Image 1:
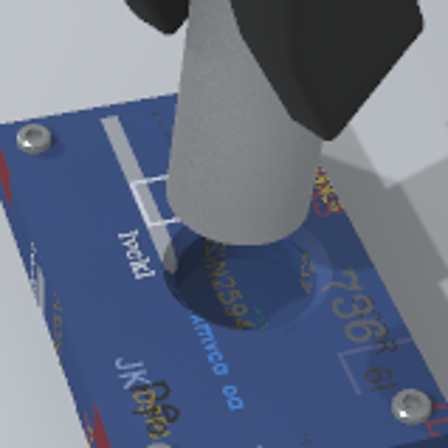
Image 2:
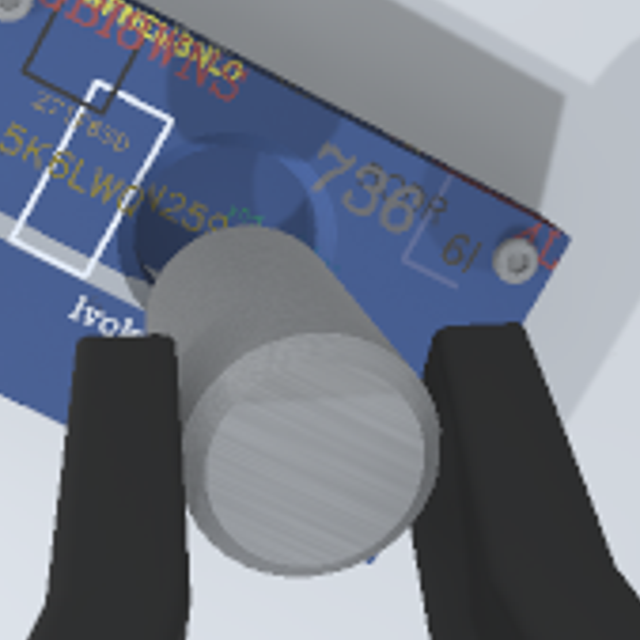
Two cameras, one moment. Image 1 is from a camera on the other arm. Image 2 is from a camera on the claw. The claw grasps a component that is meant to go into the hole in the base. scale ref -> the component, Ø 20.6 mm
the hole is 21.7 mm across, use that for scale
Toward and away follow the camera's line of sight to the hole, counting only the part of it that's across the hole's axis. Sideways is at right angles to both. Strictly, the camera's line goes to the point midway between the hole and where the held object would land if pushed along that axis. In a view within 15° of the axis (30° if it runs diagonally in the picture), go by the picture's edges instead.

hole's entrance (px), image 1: (247, 268)
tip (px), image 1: (236, 204)
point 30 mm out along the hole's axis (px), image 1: (264, 118)
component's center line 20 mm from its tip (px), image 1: (254, 96)
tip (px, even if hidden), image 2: (241, 316)
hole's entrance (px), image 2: (227, 240)
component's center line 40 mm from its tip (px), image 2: (308, 451)
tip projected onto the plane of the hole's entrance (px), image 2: (226, 273)
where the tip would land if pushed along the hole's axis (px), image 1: (228, 280)
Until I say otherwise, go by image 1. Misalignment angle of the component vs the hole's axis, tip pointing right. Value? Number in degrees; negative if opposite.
-3
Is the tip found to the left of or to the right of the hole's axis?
left
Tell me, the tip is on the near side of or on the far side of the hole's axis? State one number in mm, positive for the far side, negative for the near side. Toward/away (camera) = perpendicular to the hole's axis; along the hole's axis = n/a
-3.1
